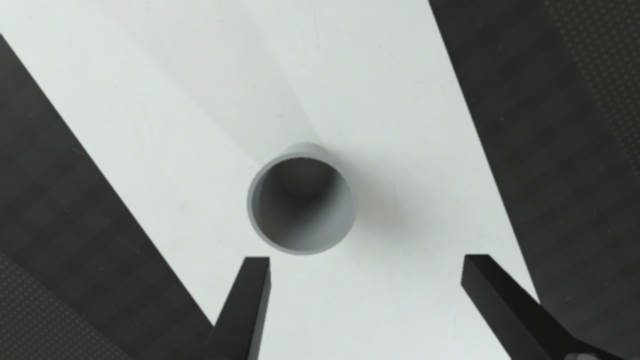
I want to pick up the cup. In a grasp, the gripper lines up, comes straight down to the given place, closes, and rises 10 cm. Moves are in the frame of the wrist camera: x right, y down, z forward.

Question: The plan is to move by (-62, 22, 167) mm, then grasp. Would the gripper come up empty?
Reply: Yes

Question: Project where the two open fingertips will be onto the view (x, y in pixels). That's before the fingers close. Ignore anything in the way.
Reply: (221, 246) and (302, 245)

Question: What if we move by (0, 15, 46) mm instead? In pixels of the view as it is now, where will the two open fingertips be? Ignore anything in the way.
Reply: (284, 279) and (423, 277)

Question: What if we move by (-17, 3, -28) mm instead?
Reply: (191, 310) and (440, 307)
